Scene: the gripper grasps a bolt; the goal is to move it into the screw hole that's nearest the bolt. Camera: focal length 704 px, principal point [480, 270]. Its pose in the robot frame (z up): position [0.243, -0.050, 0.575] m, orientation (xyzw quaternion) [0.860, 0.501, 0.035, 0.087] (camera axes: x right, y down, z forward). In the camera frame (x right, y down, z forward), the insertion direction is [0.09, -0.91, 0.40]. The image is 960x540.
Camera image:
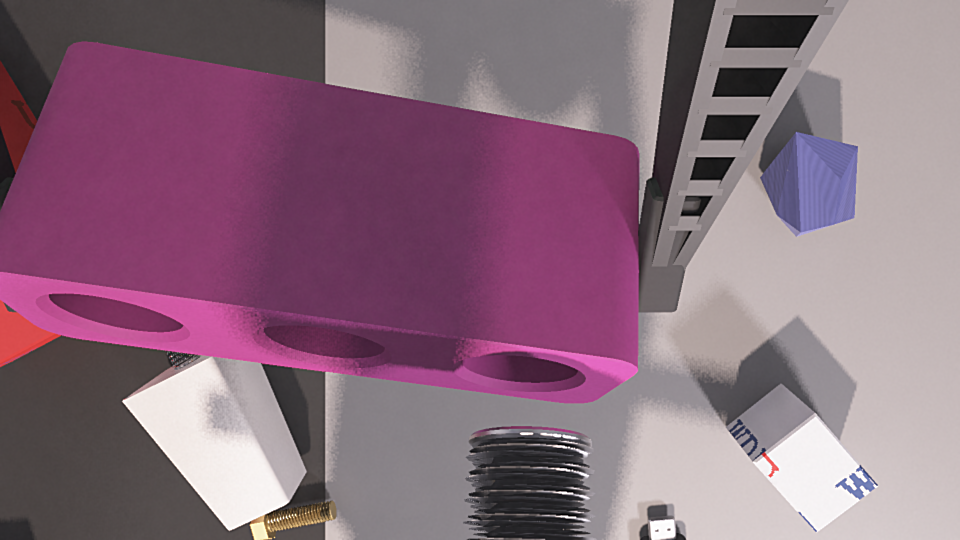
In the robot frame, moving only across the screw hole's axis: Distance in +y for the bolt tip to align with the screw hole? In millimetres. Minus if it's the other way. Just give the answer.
-4.0
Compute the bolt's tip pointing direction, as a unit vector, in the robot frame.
[-0.71, 0.43, -0.56]
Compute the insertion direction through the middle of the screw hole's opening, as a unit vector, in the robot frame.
[-0.68, 0.48, -0.56]
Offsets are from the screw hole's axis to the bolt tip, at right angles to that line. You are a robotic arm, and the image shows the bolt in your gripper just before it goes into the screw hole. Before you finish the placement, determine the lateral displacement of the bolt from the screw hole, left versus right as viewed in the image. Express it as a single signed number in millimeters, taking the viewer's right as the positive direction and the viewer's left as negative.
+2.6 mm
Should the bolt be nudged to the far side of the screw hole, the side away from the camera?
Yes
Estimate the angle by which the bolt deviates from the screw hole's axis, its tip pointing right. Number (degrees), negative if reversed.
-3
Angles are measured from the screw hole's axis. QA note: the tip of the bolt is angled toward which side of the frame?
Left
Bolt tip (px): [529, 437]
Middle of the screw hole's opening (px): [518, 375]
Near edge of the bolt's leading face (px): [531, 426]
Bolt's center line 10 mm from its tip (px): [529, 504]
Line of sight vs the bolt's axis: 80 deg
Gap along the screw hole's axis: 11.7 mm
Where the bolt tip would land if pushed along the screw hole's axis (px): [534, 365]
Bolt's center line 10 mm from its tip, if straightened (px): [525, 504]
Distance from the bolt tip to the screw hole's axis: 7.5 mm
